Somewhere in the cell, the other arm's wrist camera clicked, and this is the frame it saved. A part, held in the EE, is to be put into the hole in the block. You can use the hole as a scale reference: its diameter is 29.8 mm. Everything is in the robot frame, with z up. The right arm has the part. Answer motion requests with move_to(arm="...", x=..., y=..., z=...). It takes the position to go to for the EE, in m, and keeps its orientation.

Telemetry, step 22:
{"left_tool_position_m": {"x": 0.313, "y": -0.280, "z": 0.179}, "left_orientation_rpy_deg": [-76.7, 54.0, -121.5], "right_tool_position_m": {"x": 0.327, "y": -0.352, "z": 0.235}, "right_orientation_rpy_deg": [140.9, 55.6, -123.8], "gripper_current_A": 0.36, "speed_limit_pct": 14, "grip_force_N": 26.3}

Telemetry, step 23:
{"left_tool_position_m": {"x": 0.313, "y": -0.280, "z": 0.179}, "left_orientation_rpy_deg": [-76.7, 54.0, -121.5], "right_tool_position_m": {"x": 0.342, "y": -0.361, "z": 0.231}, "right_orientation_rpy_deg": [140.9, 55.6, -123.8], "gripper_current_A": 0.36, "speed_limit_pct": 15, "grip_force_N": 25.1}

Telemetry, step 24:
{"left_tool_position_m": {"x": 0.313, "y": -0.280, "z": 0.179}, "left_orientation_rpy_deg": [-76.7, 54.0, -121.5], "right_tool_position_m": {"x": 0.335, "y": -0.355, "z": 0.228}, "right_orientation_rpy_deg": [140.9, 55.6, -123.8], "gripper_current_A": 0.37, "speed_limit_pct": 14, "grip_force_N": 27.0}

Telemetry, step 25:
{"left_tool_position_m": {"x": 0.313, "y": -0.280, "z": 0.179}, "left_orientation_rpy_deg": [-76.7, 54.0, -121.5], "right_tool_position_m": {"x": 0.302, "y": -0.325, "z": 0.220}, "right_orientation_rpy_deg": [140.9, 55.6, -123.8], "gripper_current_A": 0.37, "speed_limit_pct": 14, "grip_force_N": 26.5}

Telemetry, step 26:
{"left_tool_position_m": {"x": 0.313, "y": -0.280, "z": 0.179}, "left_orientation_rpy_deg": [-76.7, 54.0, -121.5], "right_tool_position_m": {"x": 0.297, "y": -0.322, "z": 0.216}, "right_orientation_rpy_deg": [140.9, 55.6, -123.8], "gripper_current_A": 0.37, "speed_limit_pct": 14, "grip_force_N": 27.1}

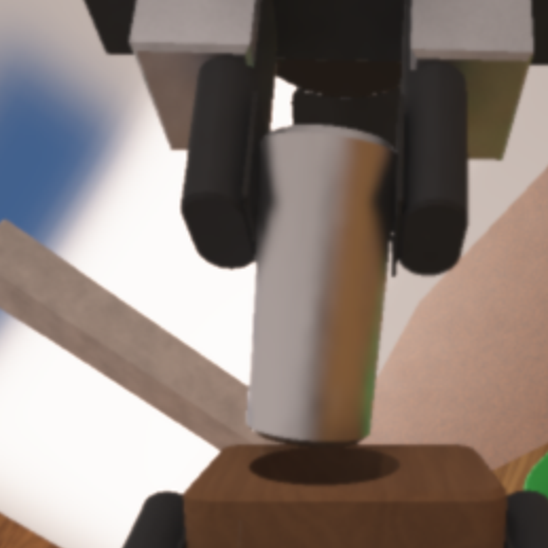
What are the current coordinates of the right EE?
{"x": 0.297, "y": -0.322, "z": 0.216}
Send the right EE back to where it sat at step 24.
move_to(arm="right", x=0.335, y=-0.355, z=0.228)
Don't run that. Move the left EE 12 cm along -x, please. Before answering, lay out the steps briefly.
Now at {"x": 0.313, "y": -0.280, "z": 0.179}
Move by {"x": -0.120, "y": 0.000, "z": 0.000}
x: 0.313 - 0.120 = 0.193
y: -0.280 + 0.000 = -0.280
z: 0.179 + 0.000 = 0.179
Answer: move_to(arm="left", x=0.193, y=-0.280, z=0.179)
